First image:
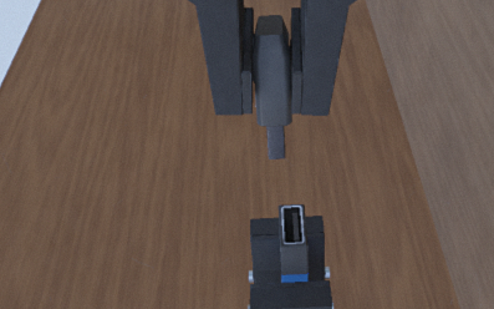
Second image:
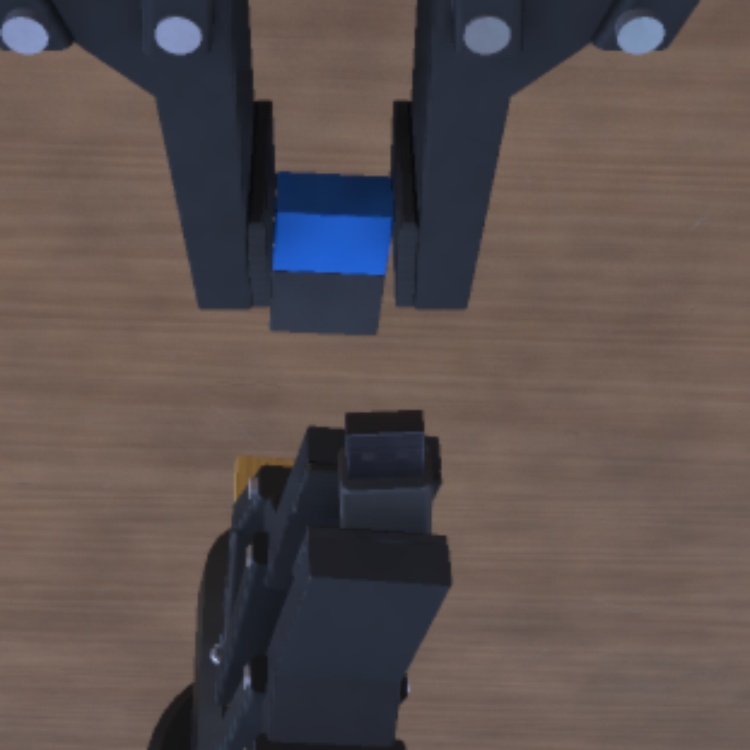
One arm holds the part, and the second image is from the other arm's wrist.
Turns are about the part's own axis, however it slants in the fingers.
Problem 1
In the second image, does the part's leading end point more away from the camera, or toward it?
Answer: toward
